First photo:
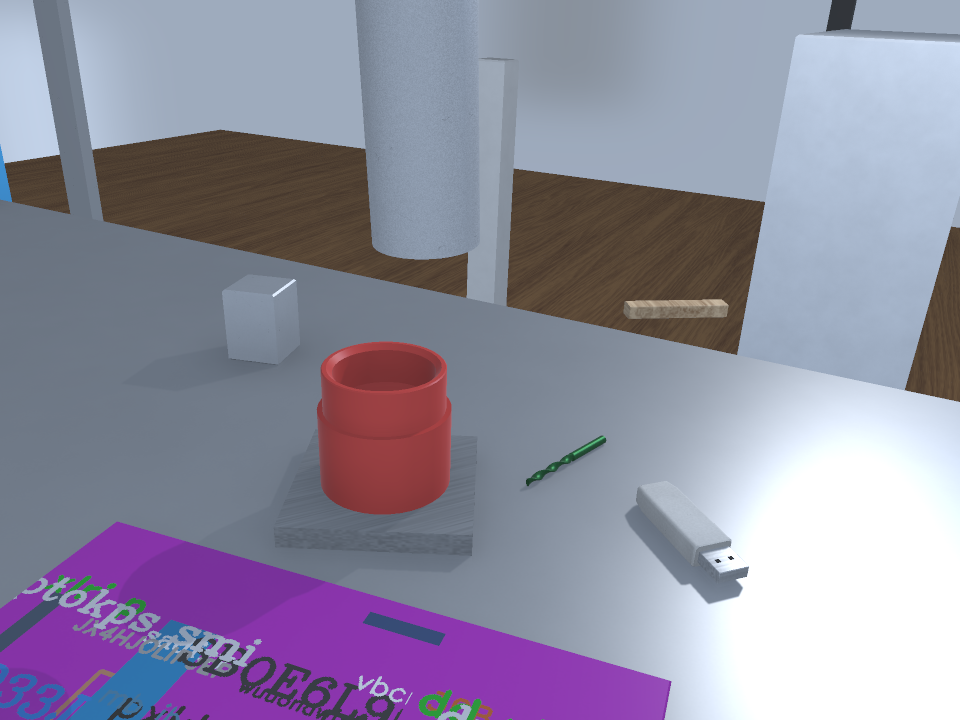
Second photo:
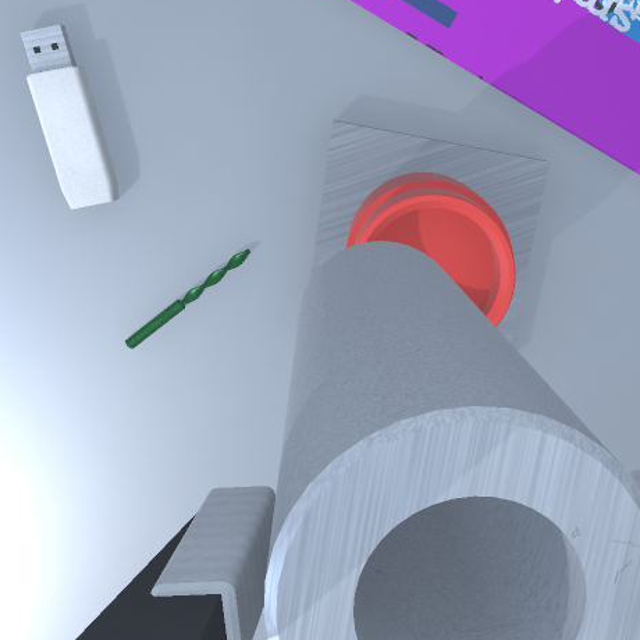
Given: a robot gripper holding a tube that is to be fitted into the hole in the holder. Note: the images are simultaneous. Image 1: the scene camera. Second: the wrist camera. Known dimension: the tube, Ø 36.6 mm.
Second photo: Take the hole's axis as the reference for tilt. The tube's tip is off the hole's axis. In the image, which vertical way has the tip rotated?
Down

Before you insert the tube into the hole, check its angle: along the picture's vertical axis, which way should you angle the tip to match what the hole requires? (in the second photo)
Up

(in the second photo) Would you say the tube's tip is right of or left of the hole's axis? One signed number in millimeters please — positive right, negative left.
-15

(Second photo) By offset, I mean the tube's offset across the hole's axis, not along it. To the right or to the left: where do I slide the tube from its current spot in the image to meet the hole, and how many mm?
To the right, 15 mm

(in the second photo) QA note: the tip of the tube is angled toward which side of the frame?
Left

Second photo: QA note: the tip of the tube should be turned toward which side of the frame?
Right

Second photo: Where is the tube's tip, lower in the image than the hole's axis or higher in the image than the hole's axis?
lower

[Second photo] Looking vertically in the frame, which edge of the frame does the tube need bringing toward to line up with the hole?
The top edge

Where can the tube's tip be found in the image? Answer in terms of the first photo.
(426, 241)

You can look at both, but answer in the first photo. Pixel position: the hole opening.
(384, 365)

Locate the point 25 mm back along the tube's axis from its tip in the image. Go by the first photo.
(423, 167)

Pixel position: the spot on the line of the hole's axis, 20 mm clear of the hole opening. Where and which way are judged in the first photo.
(383, 313)

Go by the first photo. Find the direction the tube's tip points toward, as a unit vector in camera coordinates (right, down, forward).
[0.01, 0.89, 0.45]

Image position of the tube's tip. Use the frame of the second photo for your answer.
(381, 323)

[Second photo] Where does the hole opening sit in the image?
(433, 277)

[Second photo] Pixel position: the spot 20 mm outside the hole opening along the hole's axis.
(439, 292)

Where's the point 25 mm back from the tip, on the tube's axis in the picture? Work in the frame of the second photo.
(389, 348)

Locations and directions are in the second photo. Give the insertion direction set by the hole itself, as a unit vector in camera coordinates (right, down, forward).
[-0.08, -0.30, 0.95]

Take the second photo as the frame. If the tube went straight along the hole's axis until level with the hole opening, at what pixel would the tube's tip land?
(378, 283)

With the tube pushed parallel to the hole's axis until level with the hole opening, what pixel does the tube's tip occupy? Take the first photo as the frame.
(425, 362)
